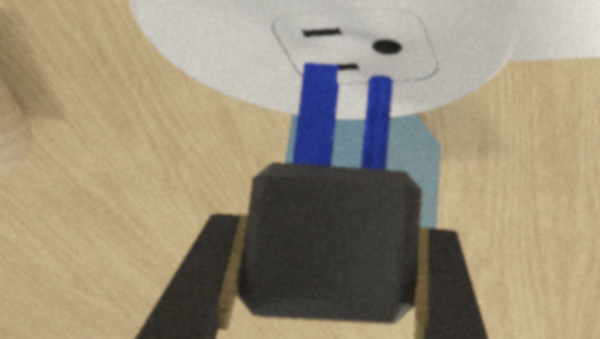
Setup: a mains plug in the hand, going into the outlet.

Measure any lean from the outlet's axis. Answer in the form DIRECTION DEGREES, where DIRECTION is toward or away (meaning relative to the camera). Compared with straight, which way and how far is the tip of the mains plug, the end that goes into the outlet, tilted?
toward 15
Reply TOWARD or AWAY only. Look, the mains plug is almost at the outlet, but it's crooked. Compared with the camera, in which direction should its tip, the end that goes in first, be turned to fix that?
AWAY
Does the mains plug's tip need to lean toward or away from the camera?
It needs to lean away from the camera.
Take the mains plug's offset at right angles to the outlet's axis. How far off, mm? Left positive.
1 mm
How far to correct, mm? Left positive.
-1 mm
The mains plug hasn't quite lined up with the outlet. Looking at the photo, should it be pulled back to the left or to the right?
It should be pulled back to the right.
